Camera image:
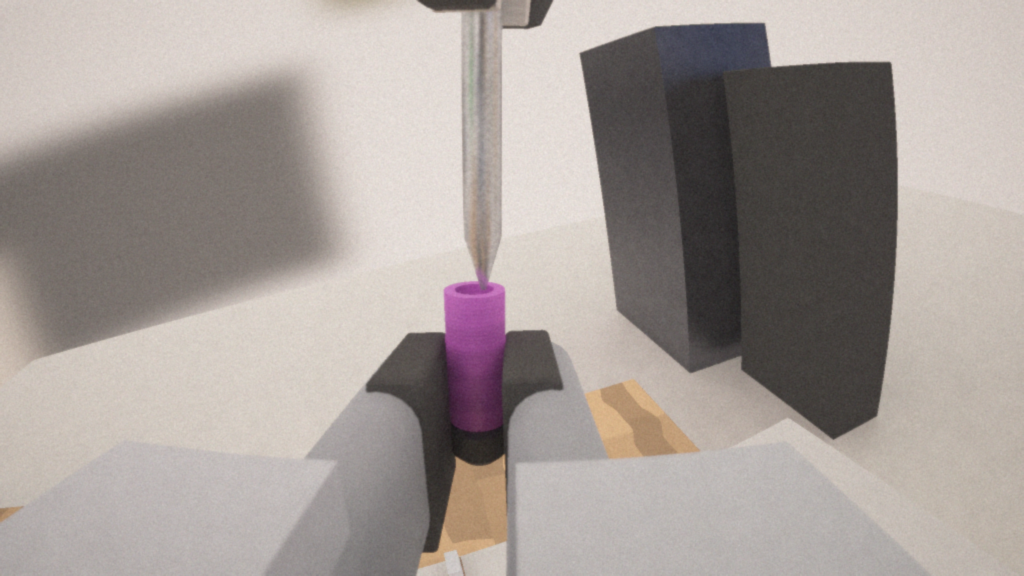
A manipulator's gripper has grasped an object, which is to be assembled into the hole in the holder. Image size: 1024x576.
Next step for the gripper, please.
Swing the object's rear end 6.1° further from the camera, pivoting on its tip. Shift the object 1.4 mm to the left and 0.8 mm further from the camera. Then guide it straight in.
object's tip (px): (483, 289)
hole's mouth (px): (474, 289)
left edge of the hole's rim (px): (454, 289)
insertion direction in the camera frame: [0.00, 0.96, 0.26]
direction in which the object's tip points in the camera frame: [-0.01, 0.93, 0.36]
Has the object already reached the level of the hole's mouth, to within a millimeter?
yes
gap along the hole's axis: 0.2 mm
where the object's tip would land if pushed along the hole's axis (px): (483, 290)
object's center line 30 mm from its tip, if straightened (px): (481, 91)
